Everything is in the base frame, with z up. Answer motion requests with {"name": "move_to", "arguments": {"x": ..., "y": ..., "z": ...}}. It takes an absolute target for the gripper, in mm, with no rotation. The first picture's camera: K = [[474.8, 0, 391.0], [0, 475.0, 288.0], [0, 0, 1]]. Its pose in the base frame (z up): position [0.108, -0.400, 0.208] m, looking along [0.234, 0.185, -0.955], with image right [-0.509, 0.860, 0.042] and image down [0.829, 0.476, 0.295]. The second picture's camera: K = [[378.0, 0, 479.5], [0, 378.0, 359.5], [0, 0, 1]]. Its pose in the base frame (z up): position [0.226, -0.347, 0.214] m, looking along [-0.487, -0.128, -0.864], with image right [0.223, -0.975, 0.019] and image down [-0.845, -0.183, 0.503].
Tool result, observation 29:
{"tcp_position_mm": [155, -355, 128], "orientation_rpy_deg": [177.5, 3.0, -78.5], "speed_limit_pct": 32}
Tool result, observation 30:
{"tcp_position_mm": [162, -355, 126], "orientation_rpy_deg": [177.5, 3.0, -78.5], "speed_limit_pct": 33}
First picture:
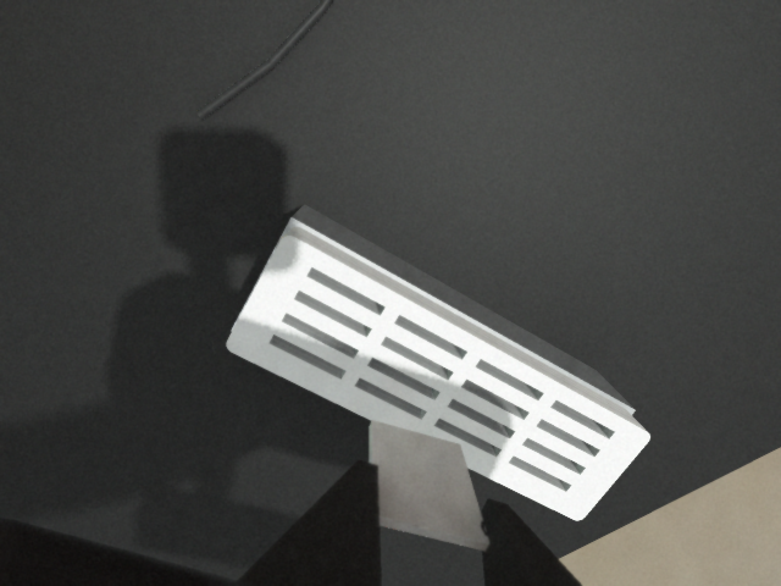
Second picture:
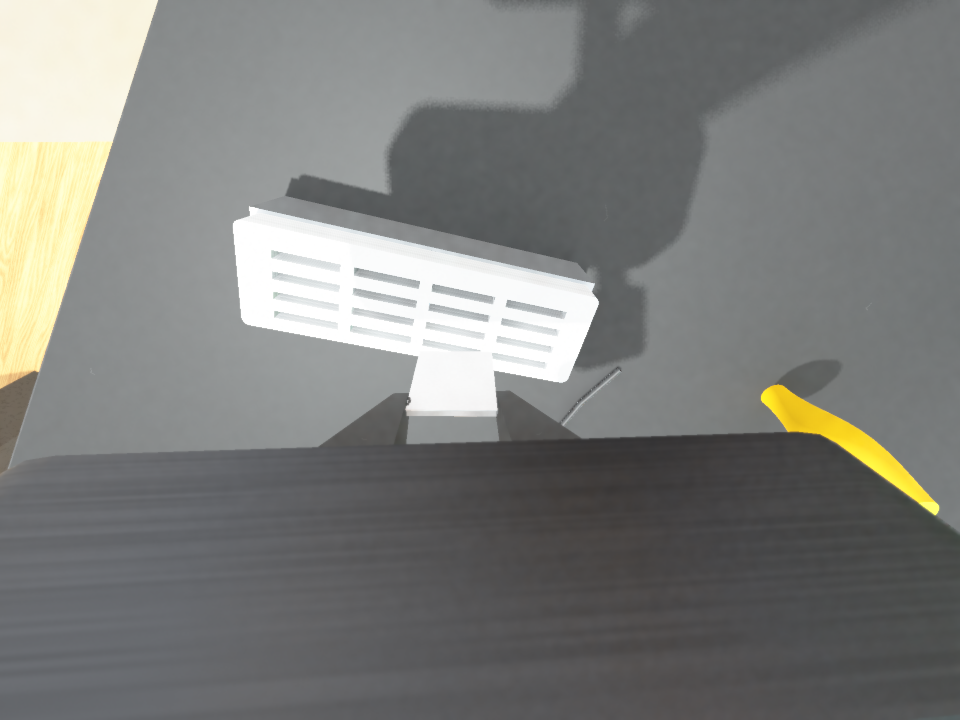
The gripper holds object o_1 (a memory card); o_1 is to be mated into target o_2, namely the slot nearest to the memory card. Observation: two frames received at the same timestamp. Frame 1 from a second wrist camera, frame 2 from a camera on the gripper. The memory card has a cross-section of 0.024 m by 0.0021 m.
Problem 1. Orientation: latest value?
[177.5, 3.0, -78.5]

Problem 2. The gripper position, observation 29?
[155, -355, 128]
